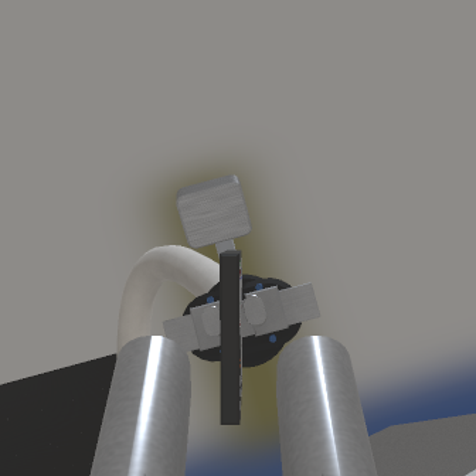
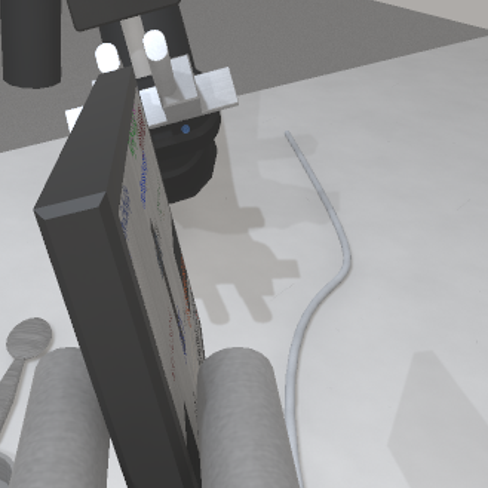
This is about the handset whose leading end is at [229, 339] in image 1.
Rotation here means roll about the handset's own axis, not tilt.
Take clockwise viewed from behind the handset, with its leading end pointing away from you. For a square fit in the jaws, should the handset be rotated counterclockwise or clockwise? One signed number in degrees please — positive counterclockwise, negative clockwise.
-15
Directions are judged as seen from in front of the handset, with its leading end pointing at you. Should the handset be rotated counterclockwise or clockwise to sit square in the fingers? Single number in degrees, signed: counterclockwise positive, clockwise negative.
+15
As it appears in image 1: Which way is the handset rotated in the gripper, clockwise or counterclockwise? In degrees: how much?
clockwise, 15°
